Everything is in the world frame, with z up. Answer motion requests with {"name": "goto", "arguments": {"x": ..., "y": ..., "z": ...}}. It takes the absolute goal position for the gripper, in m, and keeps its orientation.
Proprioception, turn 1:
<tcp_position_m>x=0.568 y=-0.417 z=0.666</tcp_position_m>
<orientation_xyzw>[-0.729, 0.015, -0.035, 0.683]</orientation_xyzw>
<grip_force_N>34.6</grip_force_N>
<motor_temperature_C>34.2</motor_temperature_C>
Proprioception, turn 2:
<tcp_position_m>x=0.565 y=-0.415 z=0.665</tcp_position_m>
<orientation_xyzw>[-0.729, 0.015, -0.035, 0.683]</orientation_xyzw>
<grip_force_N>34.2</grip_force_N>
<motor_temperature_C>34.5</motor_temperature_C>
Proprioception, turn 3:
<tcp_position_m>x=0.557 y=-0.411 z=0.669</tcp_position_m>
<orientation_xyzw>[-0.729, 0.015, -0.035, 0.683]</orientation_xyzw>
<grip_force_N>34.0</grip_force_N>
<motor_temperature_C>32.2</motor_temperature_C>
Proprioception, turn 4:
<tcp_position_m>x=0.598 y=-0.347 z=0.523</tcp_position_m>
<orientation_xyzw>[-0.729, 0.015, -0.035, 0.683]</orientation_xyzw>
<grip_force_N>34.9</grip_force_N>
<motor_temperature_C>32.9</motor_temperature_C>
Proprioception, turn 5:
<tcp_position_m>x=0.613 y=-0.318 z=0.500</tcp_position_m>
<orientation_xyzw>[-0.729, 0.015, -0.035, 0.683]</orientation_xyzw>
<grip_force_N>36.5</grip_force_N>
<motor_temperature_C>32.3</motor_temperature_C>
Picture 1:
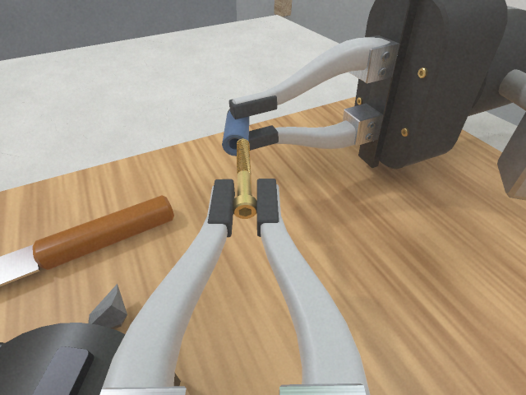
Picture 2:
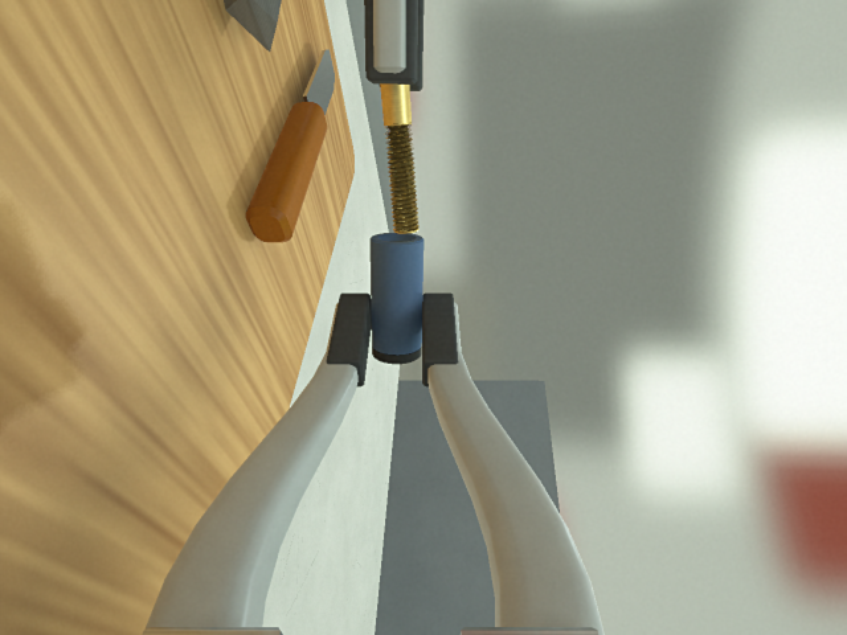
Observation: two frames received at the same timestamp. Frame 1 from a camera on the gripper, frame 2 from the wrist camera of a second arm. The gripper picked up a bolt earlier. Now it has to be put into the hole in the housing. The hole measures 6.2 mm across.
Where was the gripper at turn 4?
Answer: x=0.598 y=-0.347 z=0.523
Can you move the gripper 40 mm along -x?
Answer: {"name": "goto", "arguments": {"x": 0.573, "y": -0.318, "z": 0.500}}
